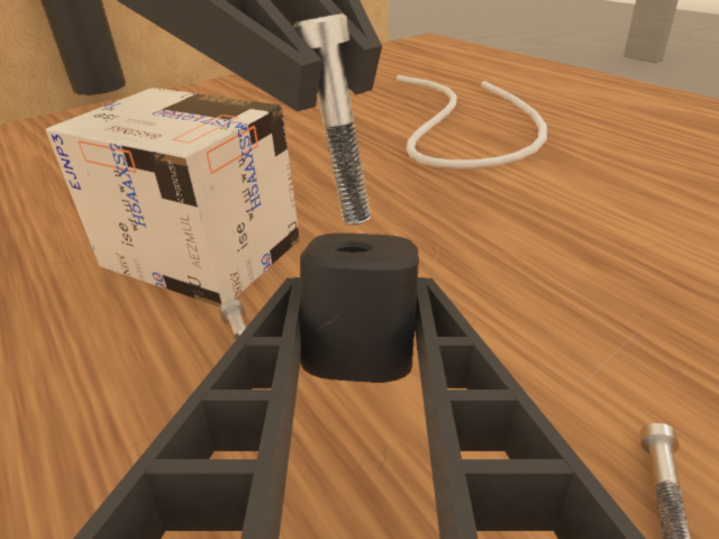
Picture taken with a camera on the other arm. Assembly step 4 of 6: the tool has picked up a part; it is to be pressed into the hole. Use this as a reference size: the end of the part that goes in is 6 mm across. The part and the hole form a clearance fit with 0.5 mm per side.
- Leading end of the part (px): (357, 219)
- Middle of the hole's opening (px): (351, 246)
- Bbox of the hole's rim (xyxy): [335, 242, 368, 251]
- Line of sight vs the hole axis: 75 degrees
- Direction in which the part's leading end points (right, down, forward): [0.17, 0.88, 0.44]
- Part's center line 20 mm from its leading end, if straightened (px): (359, 116)
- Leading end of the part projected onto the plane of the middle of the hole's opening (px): (356, 247)
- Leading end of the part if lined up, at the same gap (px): (352, 219)

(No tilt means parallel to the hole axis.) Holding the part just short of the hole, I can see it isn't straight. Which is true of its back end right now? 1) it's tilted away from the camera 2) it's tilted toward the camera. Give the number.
2

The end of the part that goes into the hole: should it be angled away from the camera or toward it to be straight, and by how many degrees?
Toward the camera, 9°

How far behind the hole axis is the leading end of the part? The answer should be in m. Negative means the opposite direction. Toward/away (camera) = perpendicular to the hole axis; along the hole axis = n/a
-0.0004
